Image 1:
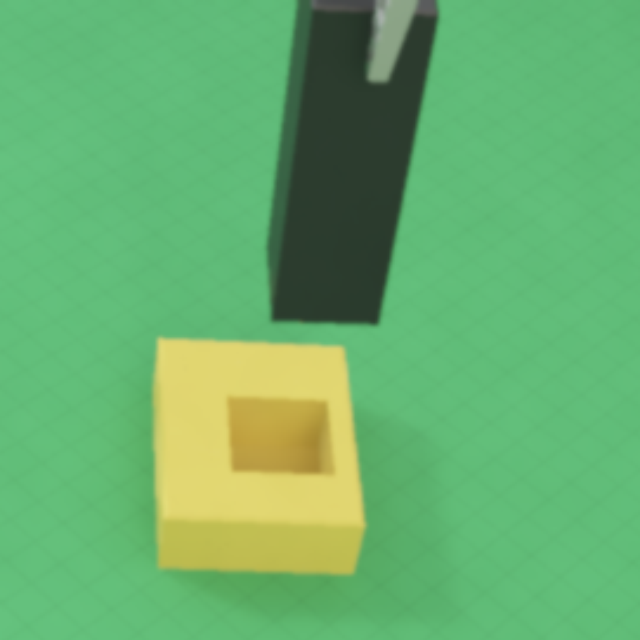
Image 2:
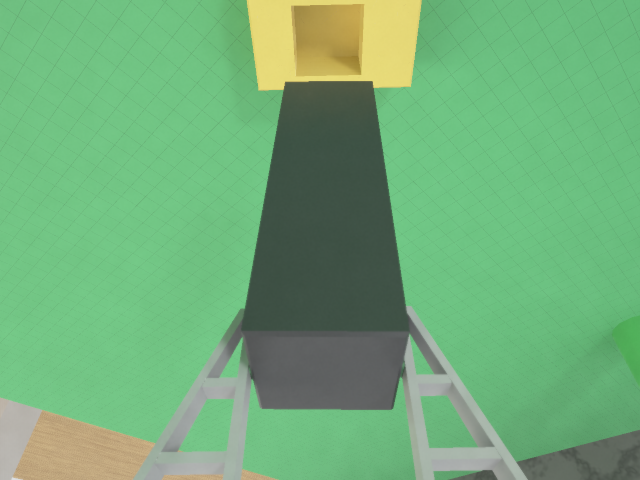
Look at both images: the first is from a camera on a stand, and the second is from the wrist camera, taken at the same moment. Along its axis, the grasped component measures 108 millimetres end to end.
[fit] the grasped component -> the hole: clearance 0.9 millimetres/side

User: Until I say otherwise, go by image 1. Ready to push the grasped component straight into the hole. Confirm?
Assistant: Not yet. Shift the grasped component 4.2 mm to the left. Then guide it straight in.
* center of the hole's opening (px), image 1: [280, 435]
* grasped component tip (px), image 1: [321, 287]
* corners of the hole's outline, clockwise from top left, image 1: [226, 395], [327, 400], [335, 475], [231, 471]
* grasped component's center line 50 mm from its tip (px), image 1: [342, 153]
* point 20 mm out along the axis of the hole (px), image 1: [288, 391]
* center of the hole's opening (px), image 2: [328, 42]
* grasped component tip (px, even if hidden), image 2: [328, 119]
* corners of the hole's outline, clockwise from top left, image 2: [290, 5], [364, 3], [361, 74], [295, 76]
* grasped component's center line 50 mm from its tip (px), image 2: [327, 202]
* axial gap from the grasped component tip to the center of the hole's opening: 64.0 mm
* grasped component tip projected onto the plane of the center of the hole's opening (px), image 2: [326, 50]
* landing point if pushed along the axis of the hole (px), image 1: [293, 437]
